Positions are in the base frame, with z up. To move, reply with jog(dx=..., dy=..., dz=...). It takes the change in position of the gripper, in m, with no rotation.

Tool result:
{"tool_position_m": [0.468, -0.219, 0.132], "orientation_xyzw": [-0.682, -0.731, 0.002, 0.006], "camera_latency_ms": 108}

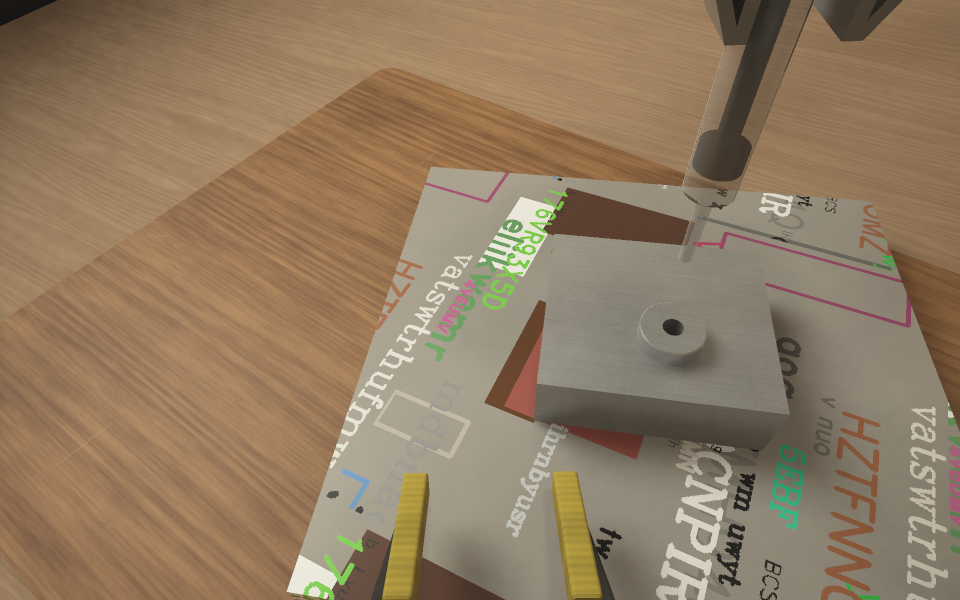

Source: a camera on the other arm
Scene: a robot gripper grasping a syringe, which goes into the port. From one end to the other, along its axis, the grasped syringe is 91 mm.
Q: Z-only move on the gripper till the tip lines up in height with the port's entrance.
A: jog(dx=0.000, dy=0.000, dz=-0.028)
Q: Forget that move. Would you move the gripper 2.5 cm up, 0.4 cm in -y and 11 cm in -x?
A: jog(dx=-0.110, dy=-0.004, dz=0.025)
